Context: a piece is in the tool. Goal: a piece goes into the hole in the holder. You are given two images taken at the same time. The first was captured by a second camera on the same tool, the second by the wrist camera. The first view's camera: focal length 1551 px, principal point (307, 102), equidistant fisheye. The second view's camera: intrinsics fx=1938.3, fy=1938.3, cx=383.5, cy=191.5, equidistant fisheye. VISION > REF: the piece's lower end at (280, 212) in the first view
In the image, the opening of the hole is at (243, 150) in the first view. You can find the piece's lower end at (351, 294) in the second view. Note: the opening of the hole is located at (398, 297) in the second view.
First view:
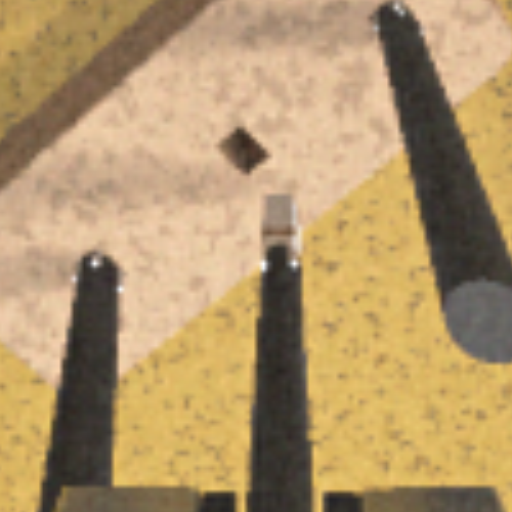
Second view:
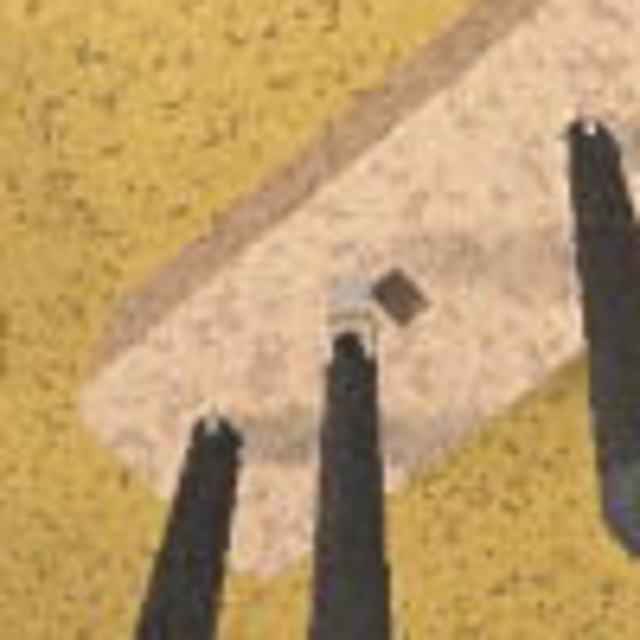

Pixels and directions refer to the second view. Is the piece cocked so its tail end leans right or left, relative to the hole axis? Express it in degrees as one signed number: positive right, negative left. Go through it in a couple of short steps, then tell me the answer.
Tip at (351, 294)
30 mm back along its center line: (351, 489)
If it were straight, that would be at (330, 483)
The difference has a component of 21.3 px right
At about 14.9 px/mm, that's 21.3 / 14.9 = 1.4 mm
Its tail end leans asin(1.4 / 30) = 3° that way, so its tip points left
=> 3
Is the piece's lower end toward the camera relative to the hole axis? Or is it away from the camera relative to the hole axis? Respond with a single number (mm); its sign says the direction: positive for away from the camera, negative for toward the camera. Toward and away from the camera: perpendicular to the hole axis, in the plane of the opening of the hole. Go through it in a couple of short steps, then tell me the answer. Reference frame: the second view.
The second view: tip at (351, 294), hole at (398, 297)
The first view: tip at (280, 212), hole at (243, 150)
Let g be the gap along the axis, d the offset away from the second view's camera, and s the offset to the right in the second view
s ≈ -3.9 mm
In the second view it looks -0.1 mm out along the axis: 0.43 g + 0.9 d + 0.03 s = -0.1
In the first view it looks 6.5 mm out along the axis: 0.43 g - 0.9 d - 0.1 s = 6.5
Solving: g = 7.1 mm, d = -3.4 mm
=> -3.4
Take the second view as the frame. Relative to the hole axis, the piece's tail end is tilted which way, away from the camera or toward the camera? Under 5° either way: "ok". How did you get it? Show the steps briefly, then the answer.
Tip at (351, 294)
30 mm back along its center line: (351, 489)
If it were straight, that would be at (330, 483)
The difference has a component of 4.6 px away from the camera
At about 12.73 px/mm, that's 4.6 / 12.73 = 0.4 mm
Its tail end leans asin(0.4 / 30) = 1° that way, so its tip points toward the camera
=> ok
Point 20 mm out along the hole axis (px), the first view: (248, 243)
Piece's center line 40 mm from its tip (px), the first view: (280, 440)
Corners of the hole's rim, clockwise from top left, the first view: (214, 146), (240, 124), (271, 155), (245, 176)
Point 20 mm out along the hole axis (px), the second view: (391, 410)
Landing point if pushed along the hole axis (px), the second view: (355, 258)
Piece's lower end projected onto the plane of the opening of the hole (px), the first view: (277, 180)
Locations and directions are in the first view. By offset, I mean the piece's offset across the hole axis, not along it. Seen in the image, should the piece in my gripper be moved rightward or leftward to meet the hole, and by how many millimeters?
Leftward, 3.4 mm
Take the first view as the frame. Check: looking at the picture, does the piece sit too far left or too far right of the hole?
Too far right
